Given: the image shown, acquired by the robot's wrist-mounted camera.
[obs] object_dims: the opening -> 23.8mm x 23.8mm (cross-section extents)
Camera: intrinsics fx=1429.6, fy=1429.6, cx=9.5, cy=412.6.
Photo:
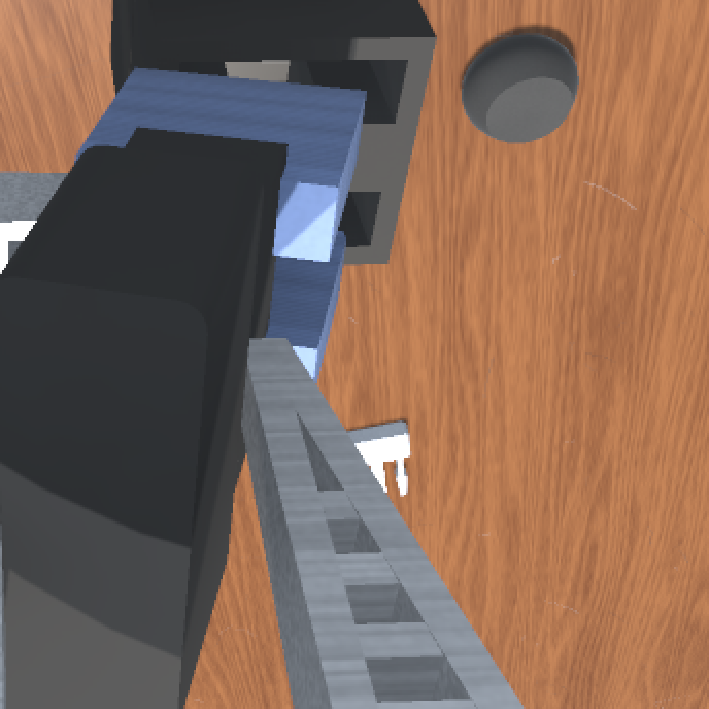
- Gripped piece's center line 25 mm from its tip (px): (194, 290)
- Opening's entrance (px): (279, 159)
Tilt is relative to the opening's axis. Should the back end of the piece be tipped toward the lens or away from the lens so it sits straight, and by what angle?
Away from the lens, 14.4°
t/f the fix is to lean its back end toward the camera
false
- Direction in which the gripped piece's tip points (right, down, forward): [0.30, -0.53, 0.79]
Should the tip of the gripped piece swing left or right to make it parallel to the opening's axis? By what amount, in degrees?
14.7 degrees left
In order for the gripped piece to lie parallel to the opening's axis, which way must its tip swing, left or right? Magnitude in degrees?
14.7 degrees left
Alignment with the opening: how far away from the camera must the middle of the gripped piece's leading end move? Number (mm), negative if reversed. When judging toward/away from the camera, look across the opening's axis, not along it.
2
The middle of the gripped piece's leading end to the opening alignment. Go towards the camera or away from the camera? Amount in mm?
2 mm away
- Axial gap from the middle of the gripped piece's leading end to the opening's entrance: 5 mm
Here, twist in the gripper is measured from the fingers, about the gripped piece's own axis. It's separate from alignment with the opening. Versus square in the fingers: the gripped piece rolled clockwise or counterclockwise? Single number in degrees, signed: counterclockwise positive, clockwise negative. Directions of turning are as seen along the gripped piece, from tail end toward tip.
-1.5
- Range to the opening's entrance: 16.1 cm
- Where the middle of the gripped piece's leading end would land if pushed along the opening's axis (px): (234, 154)
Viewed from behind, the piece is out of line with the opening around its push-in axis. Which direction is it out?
Counterclockwise
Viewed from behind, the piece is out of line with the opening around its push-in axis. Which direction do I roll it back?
Clockwise
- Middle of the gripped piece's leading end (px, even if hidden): (241, 181)
